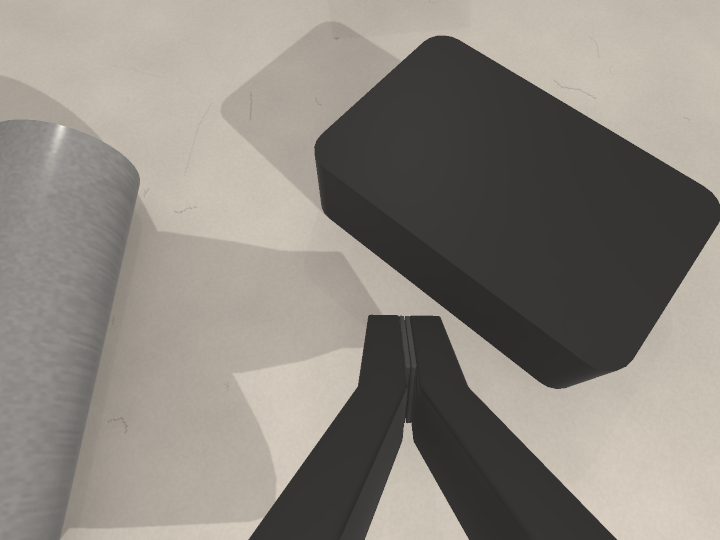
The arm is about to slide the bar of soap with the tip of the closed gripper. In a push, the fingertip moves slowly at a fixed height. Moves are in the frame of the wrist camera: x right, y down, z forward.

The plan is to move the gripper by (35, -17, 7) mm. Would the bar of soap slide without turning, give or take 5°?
No

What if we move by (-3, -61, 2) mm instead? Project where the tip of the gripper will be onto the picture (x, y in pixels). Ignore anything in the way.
(387, 67)
